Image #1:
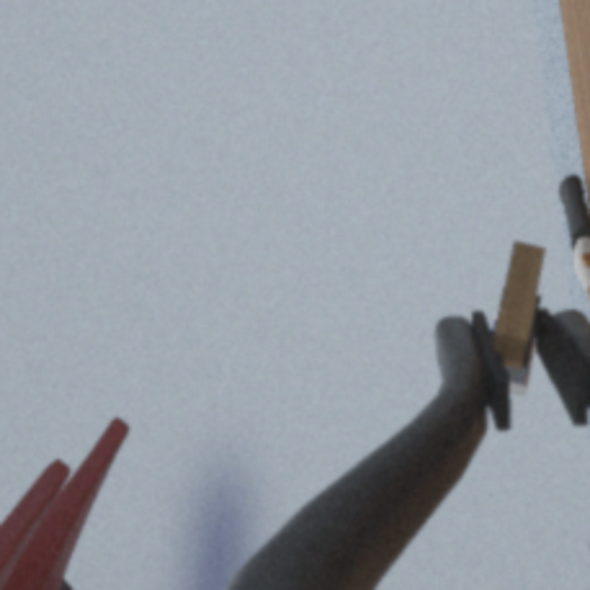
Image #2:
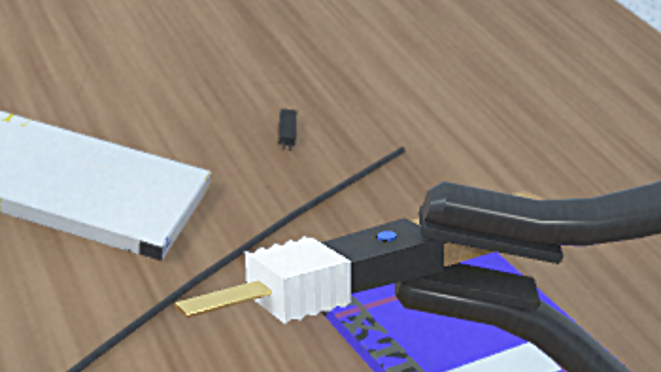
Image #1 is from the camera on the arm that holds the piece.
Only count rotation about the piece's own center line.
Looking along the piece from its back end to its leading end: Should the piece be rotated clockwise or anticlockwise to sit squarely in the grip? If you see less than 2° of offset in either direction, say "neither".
anticlockwise

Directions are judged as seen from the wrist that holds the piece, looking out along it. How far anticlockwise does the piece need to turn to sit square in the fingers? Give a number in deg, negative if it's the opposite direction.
+18

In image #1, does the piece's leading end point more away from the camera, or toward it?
away
